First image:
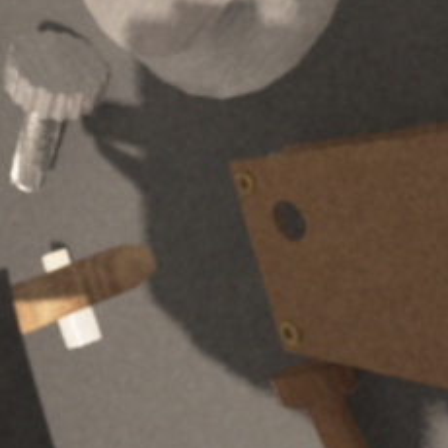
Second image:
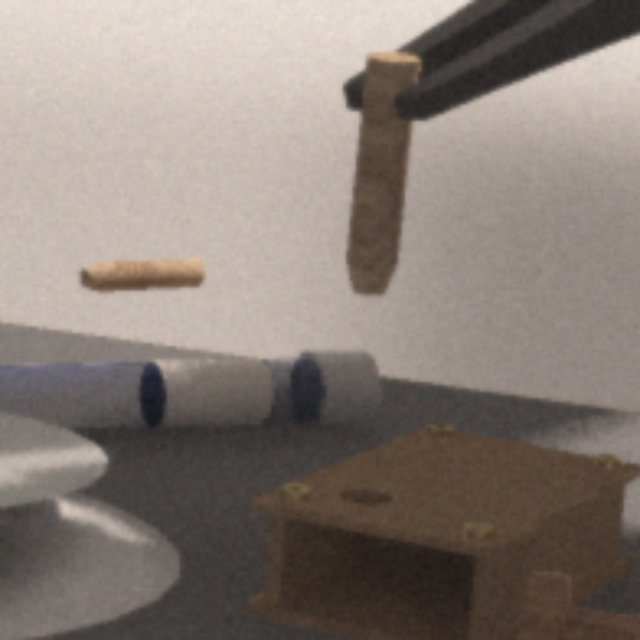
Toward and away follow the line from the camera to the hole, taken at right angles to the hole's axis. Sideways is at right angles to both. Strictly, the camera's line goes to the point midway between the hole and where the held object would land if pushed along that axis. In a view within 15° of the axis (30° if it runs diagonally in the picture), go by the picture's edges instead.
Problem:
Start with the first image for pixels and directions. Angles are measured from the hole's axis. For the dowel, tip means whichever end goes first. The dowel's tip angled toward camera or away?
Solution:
toward
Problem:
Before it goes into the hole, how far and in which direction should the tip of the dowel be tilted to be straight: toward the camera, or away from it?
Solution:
6° away from the camera
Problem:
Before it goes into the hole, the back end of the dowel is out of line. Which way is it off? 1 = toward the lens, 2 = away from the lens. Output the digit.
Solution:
2
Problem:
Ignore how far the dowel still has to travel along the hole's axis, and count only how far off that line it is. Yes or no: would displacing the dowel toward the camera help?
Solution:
Yes
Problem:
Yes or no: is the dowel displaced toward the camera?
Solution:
No
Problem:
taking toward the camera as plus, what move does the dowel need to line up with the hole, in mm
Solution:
+2.6 mm
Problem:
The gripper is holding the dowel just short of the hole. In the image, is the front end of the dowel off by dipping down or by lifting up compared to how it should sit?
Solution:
up
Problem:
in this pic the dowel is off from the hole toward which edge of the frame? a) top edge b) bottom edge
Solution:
a
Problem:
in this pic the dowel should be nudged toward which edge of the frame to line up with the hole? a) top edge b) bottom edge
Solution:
b
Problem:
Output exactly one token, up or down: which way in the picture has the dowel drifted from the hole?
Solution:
up
